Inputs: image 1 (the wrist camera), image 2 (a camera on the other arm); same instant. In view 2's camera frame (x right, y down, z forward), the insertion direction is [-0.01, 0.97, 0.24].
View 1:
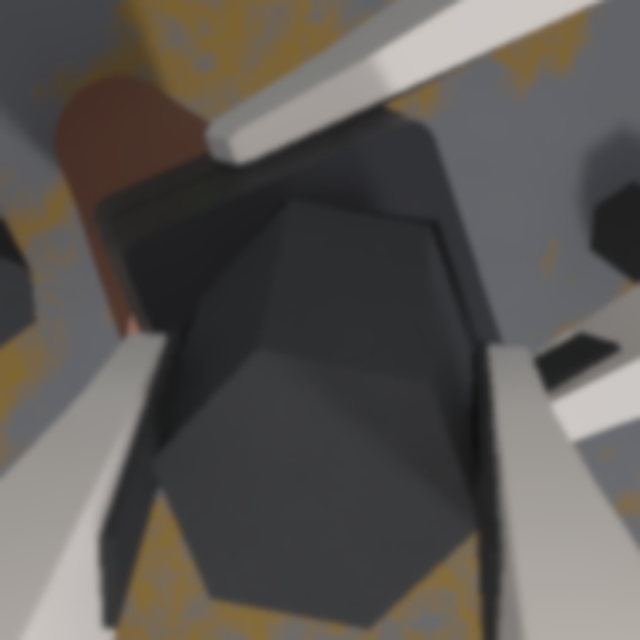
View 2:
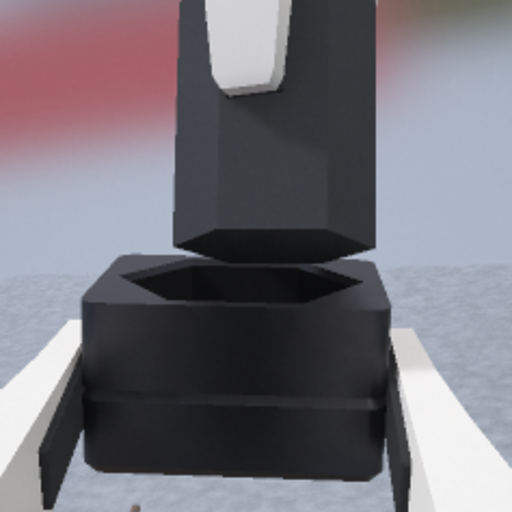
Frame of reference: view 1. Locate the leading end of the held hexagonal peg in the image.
[336, 322]

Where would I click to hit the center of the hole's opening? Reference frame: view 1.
[337, 348]

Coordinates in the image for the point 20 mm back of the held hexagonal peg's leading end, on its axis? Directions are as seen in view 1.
[327, 401]

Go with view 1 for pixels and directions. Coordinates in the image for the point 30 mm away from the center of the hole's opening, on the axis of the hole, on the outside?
[423, 432]

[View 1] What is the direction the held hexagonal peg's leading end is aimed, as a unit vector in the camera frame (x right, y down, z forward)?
[0.07, -0.45, 0.89]

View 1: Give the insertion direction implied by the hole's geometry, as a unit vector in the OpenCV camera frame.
[-0.27, -0.31, 0.91]

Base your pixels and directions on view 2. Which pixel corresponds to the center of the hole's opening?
[240, 278]

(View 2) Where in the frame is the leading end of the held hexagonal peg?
[273, 247]

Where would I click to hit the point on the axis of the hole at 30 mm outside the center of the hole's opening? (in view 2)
[244, 78]

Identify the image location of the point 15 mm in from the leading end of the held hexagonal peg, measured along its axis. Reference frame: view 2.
[274, 151]

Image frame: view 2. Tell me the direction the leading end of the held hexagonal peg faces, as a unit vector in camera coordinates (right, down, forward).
[-0.02, 0.99, -0.12]

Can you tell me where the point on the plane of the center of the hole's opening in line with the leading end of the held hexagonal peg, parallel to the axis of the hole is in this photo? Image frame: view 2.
[272, 279]

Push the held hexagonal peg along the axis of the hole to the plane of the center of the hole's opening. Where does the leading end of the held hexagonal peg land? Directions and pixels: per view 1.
[324, 311]

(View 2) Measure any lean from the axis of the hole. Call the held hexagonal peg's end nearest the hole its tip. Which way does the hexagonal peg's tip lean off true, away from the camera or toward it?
Toward

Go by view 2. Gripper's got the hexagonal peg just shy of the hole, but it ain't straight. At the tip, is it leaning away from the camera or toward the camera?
Toward

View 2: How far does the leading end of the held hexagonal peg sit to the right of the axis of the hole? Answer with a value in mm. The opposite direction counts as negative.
+5

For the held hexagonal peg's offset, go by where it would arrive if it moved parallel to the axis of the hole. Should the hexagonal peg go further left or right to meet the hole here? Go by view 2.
left

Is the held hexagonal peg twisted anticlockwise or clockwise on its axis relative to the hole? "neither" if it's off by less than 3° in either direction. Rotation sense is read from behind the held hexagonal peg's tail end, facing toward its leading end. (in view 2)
neither

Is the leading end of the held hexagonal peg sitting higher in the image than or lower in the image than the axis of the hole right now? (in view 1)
higher
